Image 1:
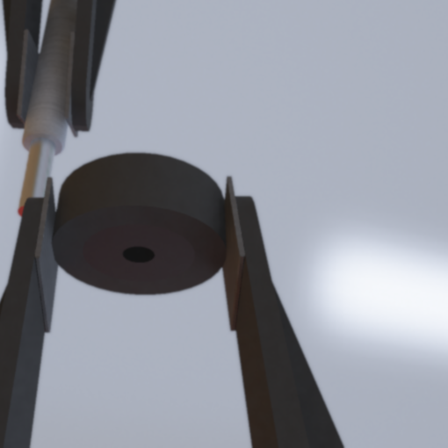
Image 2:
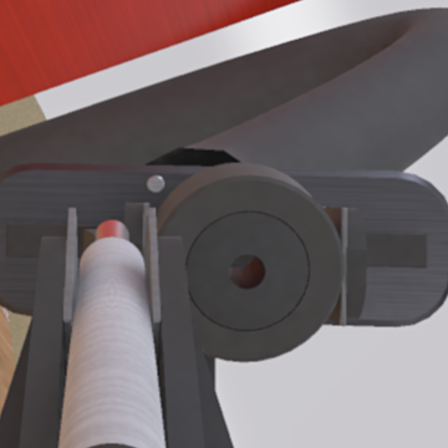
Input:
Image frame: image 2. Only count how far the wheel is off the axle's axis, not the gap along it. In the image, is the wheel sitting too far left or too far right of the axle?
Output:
Right

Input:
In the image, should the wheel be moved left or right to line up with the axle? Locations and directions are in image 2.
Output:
Left

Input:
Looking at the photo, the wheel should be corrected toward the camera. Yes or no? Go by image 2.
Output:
Yes
